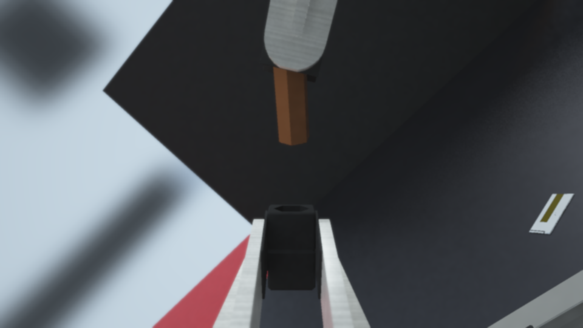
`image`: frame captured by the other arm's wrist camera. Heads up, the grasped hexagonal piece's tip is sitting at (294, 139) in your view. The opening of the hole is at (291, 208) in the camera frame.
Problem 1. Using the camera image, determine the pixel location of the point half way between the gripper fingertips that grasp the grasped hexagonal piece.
(288, 73)
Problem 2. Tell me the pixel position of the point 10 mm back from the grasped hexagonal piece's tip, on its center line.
(292, 107)
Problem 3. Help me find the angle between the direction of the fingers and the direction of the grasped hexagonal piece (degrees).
26
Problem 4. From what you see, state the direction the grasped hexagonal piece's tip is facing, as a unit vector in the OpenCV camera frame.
[0.06, 0.90, 0.43]
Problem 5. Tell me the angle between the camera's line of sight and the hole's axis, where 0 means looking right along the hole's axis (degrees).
78
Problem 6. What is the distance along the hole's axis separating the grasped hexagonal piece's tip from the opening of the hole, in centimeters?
2.14
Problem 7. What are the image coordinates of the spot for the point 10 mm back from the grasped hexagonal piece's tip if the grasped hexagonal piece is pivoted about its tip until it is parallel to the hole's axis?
(294, 106)
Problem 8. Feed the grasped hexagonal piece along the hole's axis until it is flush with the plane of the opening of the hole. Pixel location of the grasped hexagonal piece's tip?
(294, 209)
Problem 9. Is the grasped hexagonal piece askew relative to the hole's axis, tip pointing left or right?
right
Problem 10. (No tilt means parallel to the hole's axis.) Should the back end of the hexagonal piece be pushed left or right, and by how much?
Right, 3°
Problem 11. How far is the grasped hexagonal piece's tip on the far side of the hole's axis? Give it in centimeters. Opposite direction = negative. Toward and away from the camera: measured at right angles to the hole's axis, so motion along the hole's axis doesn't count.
-0.12
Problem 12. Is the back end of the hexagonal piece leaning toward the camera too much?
Yes
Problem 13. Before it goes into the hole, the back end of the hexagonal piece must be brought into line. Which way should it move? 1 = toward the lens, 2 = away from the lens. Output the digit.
2
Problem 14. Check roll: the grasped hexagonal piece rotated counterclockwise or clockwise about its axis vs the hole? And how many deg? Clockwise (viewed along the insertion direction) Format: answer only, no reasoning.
18 degrees counterclockwise
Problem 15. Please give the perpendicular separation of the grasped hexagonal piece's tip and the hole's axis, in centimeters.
0.15
